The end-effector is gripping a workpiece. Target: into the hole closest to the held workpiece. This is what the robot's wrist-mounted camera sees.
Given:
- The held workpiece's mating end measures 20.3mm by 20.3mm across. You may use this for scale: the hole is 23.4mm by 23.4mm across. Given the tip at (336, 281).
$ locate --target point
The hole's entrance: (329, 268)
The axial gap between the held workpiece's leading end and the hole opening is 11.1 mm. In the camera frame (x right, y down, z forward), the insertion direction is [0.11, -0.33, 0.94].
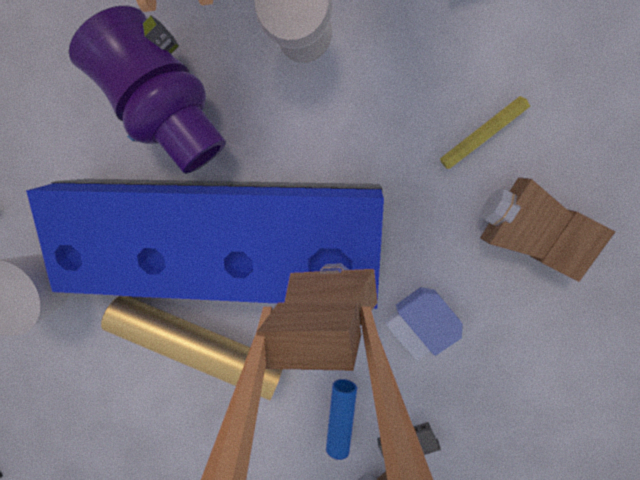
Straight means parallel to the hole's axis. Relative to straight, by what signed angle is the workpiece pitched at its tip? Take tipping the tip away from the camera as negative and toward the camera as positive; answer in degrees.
-3°
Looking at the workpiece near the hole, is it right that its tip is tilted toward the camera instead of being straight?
No
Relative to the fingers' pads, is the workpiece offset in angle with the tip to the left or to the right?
right
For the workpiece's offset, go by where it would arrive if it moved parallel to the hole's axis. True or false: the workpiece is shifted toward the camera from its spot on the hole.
False
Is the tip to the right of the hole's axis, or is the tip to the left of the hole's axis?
right
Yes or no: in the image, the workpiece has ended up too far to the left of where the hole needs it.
No
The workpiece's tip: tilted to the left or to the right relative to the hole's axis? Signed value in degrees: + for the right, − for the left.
8
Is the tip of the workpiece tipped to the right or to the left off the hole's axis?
right
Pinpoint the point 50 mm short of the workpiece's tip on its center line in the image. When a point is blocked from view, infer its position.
(313, 330)
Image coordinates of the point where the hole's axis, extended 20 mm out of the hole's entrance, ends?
(327, 285)
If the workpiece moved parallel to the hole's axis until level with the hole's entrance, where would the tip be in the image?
(336, 272)
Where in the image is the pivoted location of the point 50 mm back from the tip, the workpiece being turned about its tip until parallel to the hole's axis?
(330, 338)
